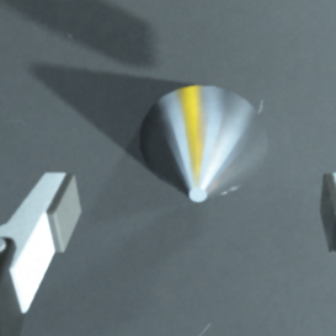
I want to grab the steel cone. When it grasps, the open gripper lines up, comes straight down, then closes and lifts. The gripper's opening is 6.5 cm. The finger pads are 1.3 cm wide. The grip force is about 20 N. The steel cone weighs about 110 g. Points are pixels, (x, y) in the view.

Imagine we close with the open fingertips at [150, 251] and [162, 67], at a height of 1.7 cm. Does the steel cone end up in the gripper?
No.
